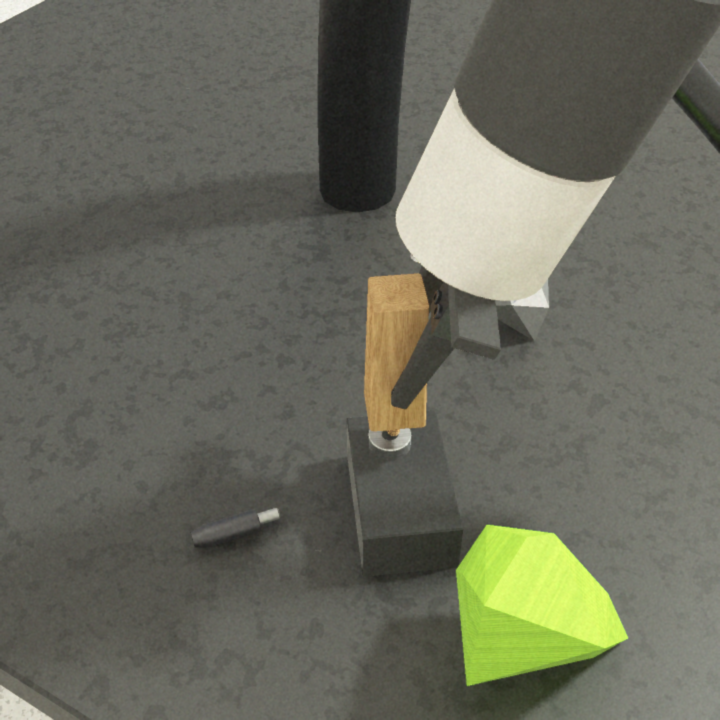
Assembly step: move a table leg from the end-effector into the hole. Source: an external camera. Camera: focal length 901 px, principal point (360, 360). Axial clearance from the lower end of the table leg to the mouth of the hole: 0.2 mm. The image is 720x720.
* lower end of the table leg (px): (393, 431)
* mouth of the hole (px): (389, 433)
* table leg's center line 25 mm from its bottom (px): (394, 395)
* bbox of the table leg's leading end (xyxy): [387, 426, 399, 436]
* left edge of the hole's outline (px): (382, 433)
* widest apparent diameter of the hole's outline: 16 px
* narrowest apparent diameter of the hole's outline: 12 px
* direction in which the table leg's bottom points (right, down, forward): [0.01, 0.70, 0.71]
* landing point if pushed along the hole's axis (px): (393, 431)
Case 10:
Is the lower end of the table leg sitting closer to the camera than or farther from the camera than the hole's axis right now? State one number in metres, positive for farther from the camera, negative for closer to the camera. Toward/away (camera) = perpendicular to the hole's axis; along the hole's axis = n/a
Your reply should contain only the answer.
0.0015
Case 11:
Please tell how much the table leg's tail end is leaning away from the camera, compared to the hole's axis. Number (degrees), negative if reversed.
-1
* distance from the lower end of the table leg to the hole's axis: 0.0022 m
